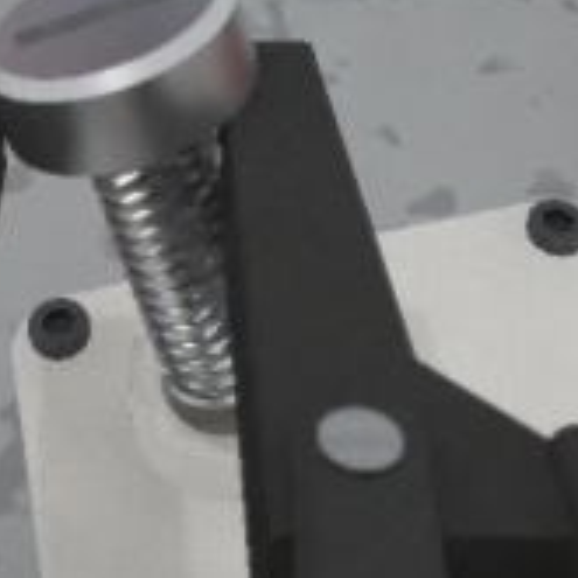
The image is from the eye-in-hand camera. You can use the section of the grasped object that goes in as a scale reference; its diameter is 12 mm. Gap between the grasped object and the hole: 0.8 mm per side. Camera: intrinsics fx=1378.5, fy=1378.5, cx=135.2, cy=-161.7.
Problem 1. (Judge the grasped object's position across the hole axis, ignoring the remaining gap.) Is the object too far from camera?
No

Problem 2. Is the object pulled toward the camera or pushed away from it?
pulled

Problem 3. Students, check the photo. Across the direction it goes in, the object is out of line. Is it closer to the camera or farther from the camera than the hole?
Closer

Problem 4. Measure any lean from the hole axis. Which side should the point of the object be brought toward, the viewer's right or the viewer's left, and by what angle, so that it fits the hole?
The viewer's left, 13.6°

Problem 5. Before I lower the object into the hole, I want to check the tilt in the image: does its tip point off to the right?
Yes

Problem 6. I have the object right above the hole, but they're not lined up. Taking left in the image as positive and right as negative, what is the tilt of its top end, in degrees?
13.6°

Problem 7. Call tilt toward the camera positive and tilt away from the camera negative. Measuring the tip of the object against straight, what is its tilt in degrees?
+14.4°

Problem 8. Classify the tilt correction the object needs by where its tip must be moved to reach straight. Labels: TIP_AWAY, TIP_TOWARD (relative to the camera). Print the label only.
TIP_AWAY

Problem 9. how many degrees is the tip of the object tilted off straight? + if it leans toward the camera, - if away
+14.4°
